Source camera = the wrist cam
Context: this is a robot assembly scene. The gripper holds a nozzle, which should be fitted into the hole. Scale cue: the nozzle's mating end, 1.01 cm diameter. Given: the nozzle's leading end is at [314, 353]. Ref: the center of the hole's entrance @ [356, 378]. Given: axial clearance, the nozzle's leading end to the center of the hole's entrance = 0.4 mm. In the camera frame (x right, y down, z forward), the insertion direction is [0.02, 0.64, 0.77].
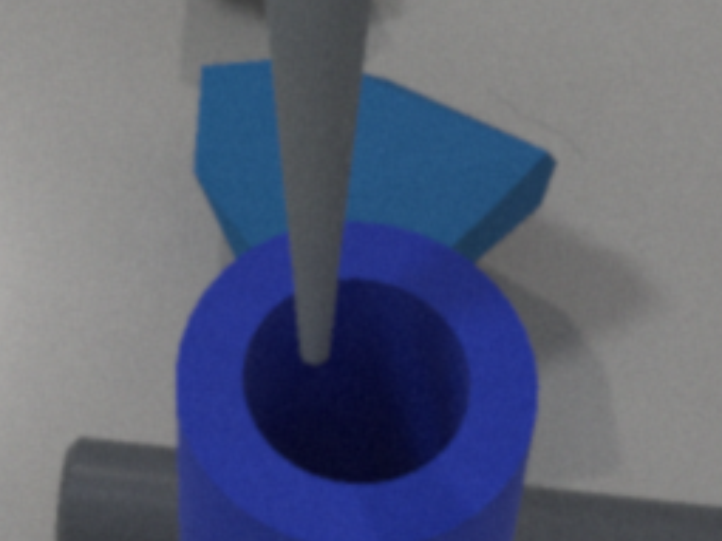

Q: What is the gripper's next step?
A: Tilt the nozzle's back end 2 degrees right and 17 degrees closer to the camera, pivoting on its tip. Shift the nozzle 0.0032 m right. Then slide it straight in.
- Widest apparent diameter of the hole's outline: 229 px
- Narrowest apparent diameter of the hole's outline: 204 px
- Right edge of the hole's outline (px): [470, 388]
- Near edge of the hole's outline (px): [349, 484]
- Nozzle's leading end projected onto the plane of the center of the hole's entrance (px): [314, 356]
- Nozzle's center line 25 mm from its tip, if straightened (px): [324, 173]
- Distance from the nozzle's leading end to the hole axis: 0.0035 m
